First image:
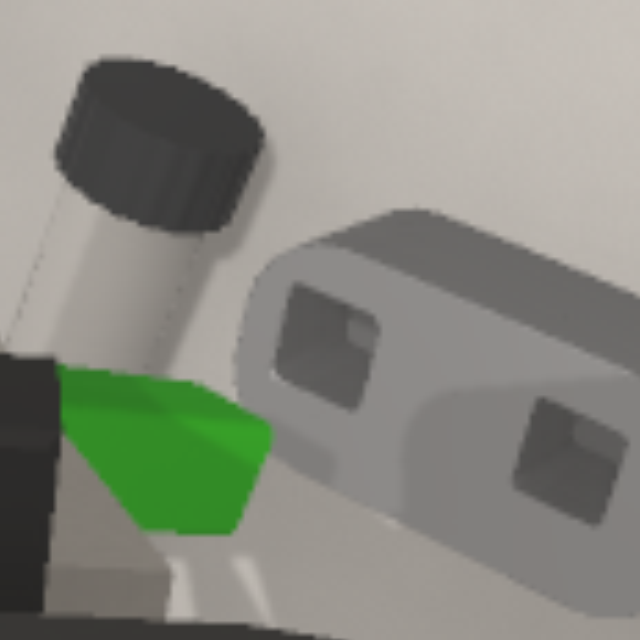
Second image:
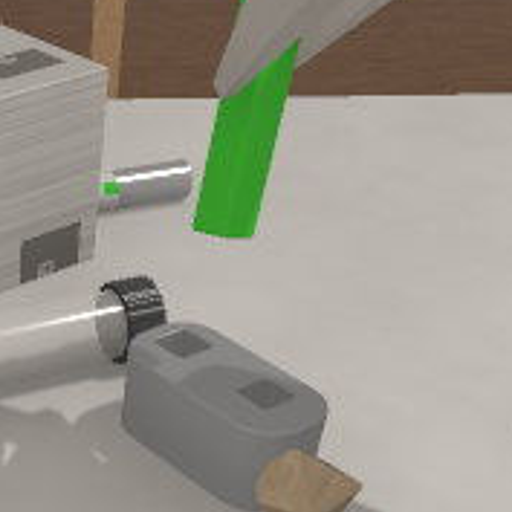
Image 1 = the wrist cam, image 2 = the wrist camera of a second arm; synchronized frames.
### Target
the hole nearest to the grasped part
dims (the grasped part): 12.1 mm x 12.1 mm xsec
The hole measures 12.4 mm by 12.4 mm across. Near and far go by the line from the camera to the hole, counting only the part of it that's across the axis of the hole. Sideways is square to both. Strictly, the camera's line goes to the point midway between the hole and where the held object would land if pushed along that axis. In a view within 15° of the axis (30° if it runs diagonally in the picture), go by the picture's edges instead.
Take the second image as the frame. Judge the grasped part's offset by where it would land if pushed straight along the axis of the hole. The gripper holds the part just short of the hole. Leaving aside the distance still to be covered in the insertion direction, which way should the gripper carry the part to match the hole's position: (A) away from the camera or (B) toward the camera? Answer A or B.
A
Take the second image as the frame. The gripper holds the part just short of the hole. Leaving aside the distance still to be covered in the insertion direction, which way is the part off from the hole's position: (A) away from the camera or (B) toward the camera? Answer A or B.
B
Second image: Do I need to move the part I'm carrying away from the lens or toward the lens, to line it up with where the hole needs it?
I need to move it away from the lens.
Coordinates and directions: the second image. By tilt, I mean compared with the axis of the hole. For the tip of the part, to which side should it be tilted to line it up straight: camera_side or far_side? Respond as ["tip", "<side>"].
["tip", "far_side"]
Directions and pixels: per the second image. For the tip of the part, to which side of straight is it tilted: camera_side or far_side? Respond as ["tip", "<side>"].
["tip", "camera_side"]
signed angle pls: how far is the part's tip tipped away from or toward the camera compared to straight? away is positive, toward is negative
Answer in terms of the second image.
-19°
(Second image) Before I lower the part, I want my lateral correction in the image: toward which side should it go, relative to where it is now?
The left.
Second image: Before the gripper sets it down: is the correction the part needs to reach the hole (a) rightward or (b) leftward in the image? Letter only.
b
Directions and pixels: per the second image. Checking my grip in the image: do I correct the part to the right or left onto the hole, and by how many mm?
Left, 6 mm
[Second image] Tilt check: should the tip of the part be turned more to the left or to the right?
right
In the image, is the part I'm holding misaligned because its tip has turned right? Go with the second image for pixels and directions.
No
